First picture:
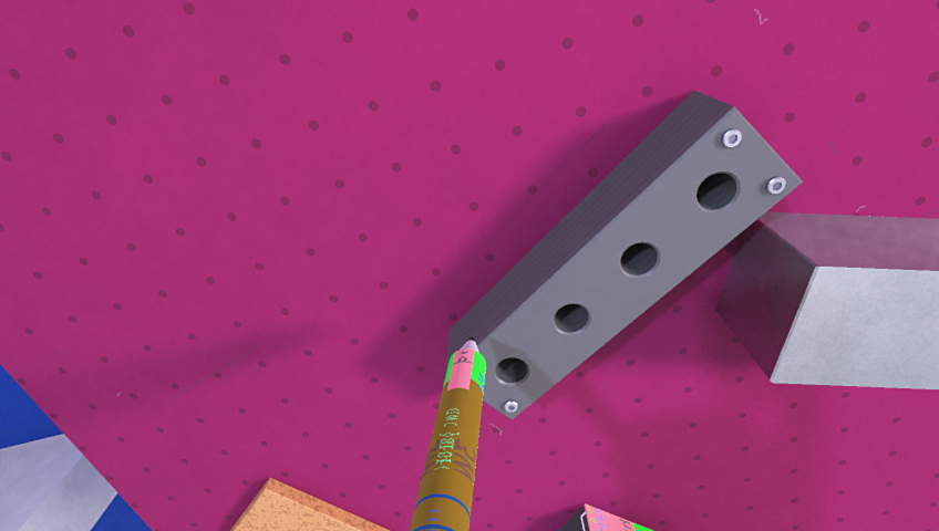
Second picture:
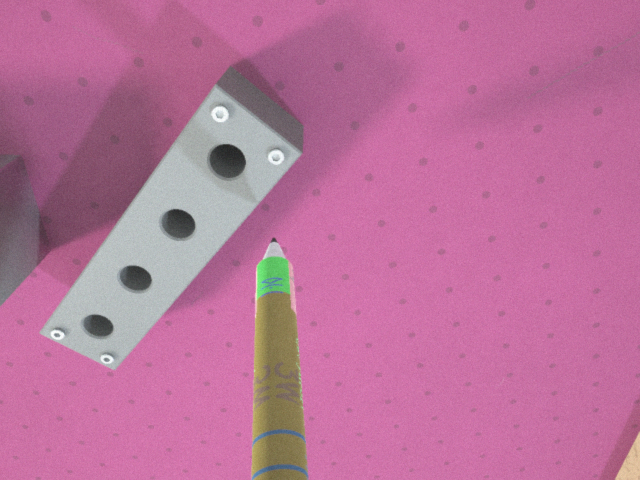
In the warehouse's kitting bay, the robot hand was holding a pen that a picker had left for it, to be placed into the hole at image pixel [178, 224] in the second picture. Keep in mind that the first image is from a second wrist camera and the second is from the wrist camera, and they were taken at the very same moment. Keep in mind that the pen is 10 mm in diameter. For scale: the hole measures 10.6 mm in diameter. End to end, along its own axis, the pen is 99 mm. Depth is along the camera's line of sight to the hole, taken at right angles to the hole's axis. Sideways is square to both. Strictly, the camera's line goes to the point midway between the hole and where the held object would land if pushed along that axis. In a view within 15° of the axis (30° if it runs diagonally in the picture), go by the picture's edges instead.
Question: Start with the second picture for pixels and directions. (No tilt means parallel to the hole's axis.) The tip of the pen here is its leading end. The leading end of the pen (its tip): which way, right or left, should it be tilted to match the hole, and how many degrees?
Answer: Right, 6.4°
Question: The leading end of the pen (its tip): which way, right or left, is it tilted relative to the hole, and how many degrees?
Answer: Left, 6.4°
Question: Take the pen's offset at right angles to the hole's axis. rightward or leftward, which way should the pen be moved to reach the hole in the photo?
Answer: leftward
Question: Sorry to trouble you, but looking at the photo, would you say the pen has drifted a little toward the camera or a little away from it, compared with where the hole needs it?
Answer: toward
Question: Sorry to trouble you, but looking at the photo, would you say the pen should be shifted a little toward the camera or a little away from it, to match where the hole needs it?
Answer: away
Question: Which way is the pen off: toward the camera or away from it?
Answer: Toward the camera, 11.6 mm.
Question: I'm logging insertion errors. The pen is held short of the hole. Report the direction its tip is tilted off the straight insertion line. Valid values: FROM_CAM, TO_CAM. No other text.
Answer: TO_CAM
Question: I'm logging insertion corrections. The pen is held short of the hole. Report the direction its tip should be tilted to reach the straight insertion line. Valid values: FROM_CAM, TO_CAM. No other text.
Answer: FROM_CAM
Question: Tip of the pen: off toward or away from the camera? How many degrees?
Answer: Toward, 4.6°
